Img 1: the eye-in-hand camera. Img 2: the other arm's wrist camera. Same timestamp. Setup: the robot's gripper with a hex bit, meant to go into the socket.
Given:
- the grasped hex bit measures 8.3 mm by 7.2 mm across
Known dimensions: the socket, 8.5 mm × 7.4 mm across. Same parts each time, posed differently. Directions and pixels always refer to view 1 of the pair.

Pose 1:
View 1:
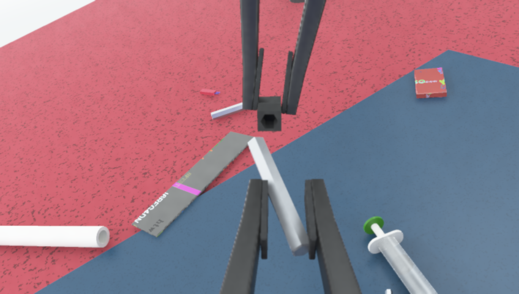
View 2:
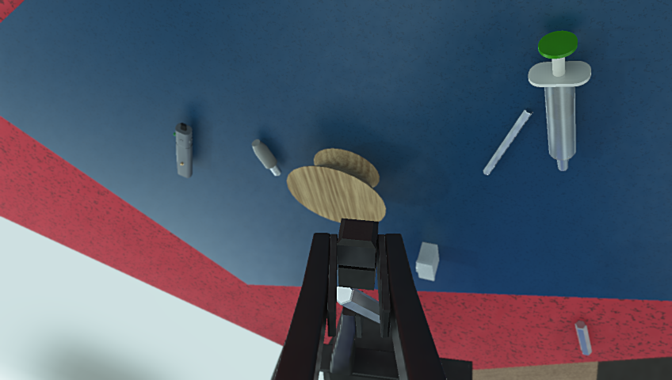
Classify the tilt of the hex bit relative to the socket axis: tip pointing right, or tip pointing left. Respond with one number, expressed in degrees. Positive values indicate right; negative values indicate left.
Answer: -20.7

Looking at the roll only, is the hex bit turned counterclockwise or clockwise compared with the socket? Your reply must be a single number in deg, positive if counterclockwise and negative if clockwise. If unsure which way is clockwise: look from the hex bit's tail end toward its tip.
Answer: -18.7

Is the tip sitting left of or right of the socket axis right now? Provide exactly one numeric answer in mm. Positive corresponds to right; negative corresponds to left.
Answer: -5.5

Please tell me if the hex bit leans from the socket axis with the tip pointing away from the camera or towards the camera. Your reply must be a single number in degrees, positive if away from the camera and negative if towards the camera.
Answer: -20.2
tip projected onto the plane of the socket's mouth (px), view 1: [257, 127]
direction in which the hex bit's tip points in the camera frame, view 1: [-0.30, -0.69, 0.66]

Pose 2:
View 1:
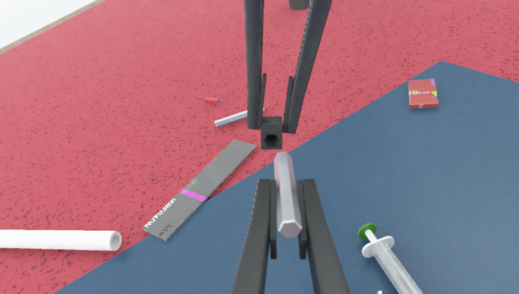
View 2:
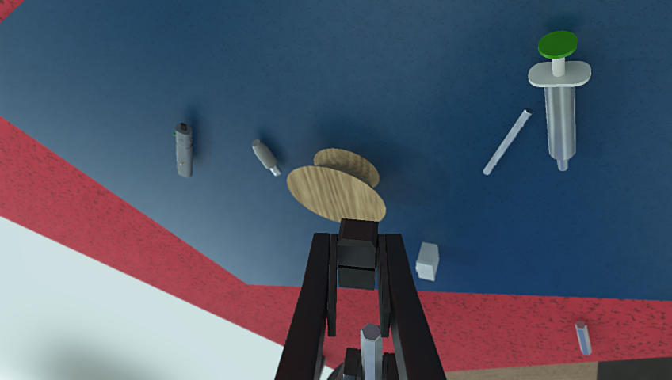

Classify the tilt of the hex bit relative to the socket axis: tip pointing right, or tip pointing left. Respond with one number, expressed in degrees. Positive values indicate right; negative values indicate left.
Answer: -1.6

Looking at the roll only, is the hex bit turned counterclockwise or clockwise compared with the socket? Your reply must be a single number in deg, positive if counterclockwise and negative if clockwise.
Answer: 7.4

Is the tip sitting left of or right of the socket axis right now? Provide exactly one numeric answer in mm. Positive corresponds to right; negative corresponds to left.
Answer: 5.4

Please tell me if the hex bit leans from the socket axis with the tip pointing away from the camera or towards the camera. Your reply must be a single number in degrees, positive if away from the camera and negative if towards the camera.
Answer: 1.9
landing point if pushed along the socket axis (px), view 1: [281, 133]
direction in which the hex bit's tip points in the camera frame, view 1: [0.01, -0.40, 0.92]

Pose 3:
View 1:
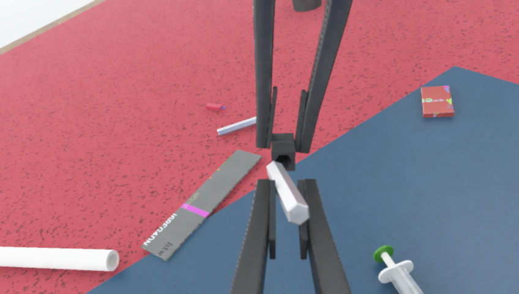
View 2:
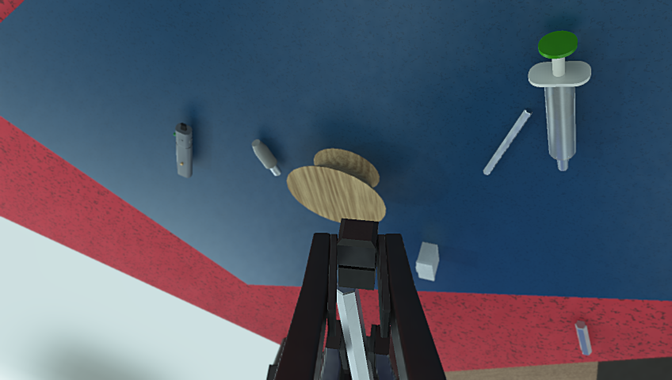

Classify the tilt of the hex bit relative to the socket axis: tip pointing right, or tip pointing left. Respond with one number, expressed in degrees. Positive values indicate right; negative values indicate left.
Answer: -8.6

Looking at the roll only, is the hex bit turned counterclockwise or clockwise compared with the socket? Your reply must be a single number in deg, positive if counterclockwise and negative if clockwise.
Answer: -22.6

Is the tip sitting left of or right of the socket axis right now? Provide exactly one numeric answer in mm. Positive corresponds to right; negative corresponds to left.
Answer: -4.2

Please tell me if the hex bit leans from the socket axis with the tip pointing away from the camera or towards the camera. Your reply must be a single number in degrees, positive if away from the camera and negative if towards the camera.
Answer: 12.7
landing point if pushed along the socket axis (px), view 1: [274, 161]
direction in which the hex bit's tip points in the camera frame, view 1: [-0.11, -0.22, 0.97]

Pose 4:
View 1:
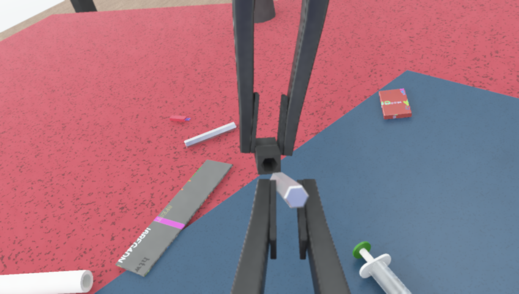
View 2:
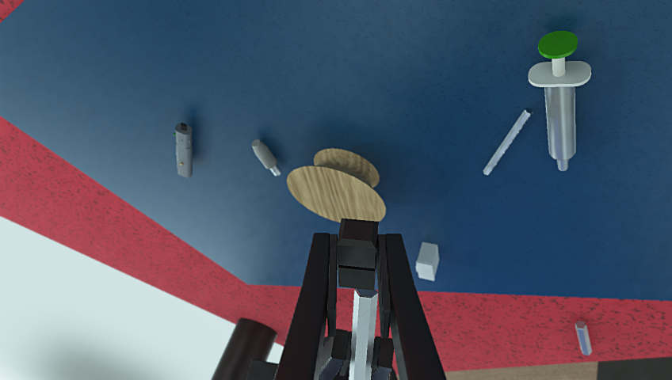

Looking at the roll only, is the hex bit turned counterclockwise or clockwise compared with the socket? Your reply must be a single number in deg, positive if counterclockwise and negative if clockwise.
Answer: 1.2

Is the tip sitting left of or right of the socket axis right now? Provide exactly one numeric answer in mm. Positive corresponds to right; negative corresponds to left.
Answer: 2.1

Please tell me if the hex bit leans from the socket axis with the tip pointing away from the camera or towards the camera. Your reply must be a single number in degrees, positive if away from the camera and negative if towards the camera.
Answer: 22.4
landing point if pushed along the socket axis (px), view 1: [274, 168]
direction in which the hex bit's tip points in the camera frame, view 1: [-0.06, -0.02, 1.00]
